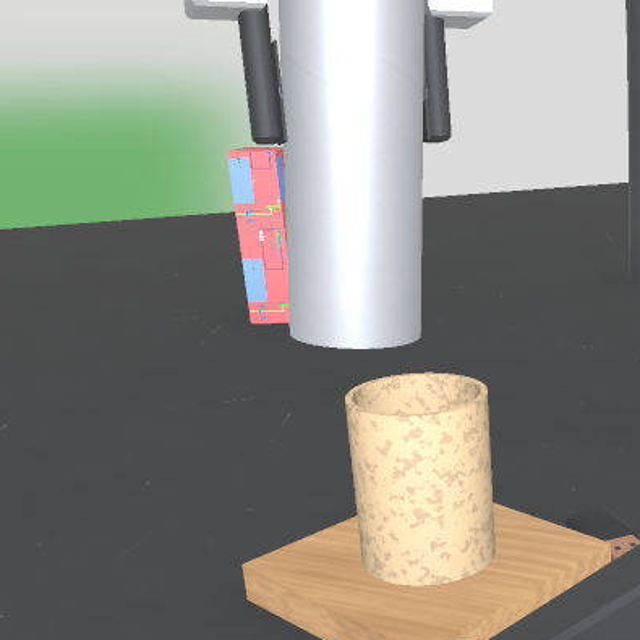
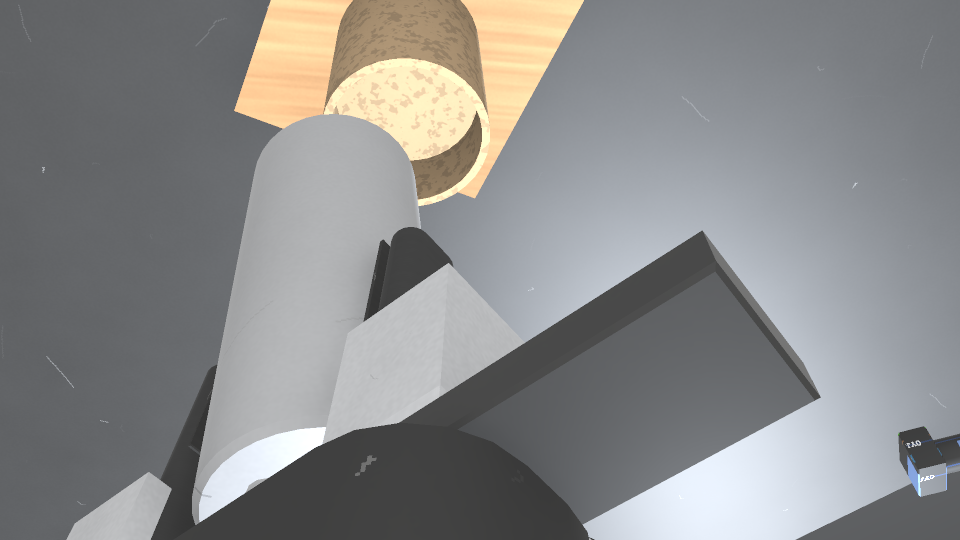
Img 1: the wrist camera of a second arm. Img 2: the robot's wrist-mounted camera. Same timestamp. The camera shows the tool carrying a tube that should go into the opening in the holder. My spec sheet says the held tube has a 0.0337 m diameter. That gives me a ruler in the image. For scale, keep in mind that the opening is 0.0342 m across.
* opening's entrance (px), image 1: (416, 393)
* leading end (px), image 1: (356, 333)
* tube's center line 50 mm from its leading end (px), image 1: (353, 134)
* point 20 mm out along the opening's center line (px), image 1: (411, 320)
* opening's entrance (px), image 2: (406, 137)
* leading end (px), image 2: (335, 187)
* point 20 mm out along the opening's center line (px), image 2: (405, 185)
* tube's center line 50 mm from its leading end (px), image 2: (330, 337)
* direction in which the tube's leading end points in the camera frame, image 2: [-0.12, -0.57, 0.81]
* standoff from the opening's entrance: 16 mm
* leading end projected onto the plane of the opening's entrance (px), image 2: (341, 148)
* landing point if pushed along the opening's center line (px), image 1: (362, 392)
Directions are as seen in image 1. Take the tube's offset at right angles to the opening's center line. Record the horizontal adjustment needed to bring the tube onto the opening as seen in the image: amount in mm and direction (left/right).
14 mm right
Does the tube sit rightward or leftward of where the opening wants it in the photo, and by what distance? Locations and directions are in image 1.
Leftward, 14 mm
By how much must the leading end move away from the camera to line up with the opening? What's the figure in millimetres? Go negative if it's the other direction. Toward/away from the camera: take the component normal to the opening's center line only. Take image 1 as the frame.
-4
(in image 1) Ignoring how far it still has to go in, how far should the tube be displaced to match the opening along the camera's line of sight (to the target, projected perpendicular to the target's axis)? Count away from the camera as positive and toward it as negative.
-4 mm
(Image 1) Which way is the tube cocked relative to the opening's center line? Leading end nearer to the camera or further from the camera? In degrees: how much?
nearer, 2°
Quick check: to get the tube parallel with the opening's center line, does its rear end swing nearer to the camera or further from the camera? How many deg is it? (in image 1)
nearer, 2°
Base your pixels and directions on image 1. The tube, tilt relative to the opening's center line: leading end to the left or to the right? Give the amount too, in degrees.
left, 5°
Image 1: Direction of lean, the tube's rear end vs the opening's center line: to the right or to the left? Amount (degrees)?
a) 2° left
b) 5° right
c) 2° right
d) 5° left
b
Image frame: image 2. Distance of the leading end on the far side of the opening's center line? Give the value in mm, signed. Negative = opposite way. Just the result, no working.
5
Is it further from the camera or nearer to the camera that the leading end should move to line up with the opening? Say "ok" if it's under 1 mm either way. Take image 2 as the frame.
nearer
